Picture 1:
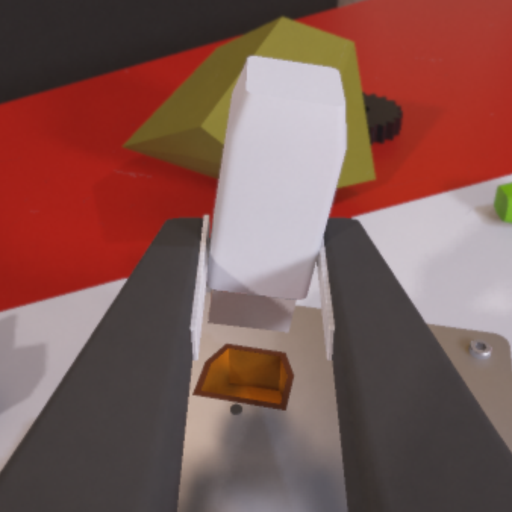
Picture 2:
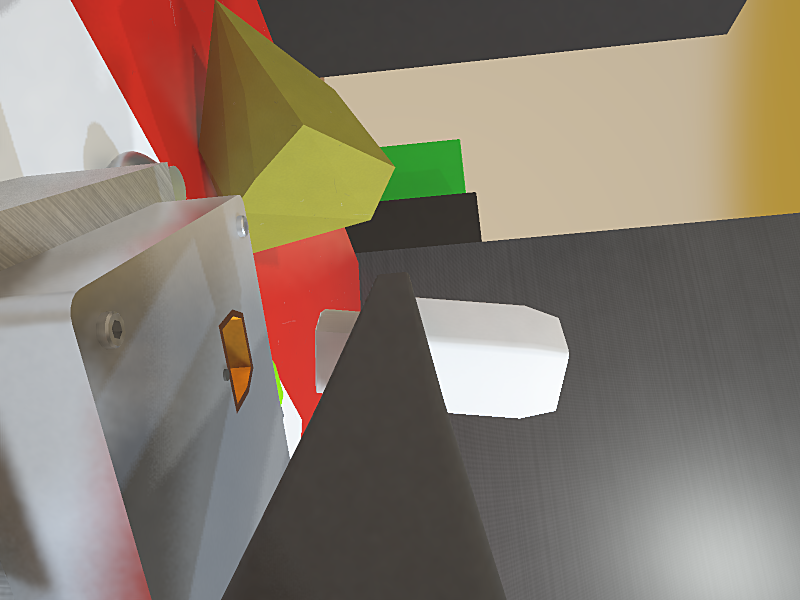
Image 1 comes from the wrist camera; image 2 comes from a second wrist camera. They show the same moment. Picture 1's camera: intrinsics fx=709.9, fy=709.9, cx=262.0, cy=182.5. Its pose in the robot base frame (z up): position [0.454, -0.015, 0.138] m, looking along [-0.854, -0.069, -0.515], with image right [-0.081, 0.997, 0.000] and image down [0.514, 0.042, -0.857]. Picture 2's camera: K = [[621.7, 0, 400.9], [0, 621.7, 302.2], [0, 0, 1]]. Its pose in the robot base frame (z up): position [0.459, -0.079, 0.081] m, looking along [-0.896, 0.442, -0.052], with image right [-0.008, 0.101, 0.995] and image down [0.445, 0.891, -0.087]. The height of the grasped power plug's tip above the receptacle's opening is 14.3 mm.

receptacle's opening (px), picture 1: (247, 374)
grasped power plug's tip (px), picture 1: (248, 306)
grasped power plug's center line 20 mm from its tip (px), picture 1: (268, 210)
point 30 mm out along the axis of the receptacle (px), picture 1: (245, 233)
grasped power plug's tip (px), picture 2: (319, 345)
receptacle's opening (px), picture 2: (238, 354)
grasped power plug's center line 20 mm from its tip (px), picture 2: (432, 354)
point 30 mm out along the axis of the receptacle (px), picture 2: (408, 340)
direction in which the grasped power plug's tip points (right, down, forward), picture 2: [-1.00, -0.08, 0.01]
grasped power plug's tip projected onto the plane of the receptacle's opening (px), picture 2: (240, 352)
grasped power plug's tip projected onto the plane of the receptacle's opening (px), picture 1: (249, 369)
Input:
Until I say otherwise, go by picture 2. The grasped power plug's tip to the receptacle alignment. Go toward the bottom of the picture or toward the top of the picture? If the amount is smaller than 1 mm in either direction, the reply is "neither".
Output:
neither
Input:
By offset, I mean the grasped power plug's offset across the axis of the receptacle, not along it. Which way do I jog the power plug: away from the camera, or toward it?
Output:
toward
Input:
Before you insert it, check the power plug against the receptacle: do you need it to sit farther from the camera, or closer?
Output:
Closer
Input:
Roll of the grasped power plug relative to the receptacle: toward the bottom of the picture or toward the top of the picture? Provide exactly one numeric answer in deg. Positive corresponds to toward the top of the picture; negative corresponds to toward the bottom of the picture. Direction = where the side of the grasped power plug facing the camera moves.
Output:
-12
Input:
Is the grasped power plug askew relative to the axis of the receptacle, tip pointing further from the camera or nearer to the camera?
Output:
nearer
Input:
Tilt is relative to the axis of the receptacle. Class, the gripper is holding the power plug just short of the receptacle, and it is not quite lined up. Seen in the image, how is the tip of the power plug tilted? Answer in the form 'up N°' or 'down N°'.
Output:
up 9°
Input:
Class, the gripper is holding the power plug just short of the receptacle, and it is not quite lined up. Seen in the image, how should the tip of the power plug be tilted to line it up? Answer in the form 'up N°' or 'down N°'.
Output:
down 9°
